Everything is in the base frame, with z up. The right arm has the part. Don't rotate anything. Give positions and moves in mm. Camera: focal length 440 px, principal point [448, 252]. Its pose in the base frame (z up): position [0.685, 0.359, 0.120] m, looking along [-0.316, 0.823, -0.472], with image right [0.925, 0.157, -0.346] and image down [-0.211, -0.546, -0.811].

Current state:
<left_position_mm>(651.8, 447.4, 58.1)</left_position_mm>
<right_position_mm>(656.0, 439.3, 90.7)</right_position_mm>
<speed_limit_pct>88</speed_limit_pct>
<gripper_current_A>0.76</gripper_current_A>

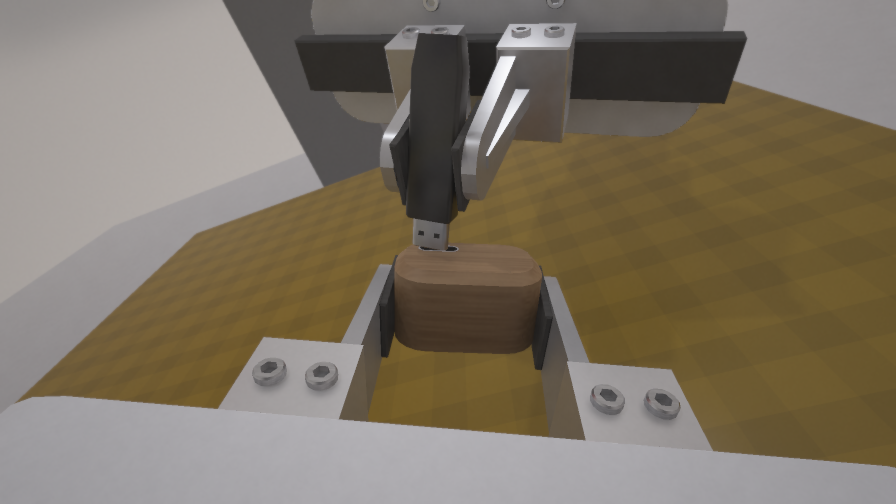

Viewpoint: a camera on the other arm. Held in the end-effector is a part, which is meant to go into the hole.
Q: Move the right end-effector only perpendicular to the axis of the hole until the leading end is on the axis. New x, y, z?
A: (657.0, 443.1, 89.5)
